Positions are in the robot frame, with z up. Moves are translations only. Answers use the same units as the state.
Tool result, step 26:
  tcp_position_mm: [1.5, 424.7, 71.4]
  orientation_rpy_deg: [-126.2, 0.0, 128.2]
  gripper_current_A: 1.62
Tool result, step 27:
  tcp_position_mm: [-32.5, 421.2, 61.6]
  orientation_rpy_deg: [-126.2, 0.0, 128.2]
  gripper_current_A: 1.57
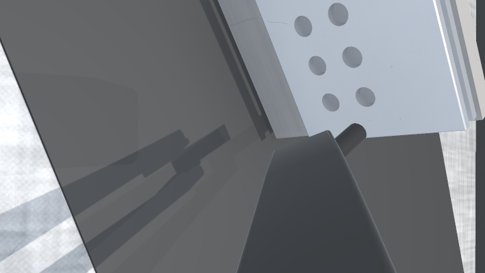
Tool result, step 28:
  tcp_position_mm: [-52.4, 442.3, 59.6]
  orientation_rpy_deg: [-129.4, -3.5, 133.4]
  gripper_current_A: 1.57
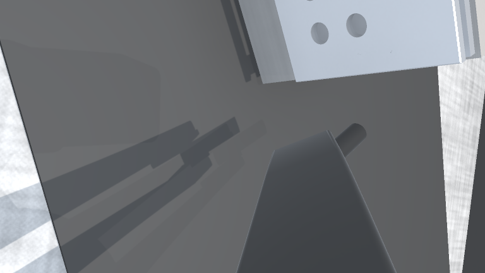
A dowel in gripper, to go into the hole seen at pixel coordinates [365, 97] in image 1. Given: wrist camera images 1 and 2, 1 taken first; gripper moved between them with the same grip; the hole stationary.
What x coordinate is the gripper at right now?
-52.4 mm
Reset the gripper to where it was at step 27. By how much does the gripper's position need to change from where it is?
[19.9, -21.1, 2.0]
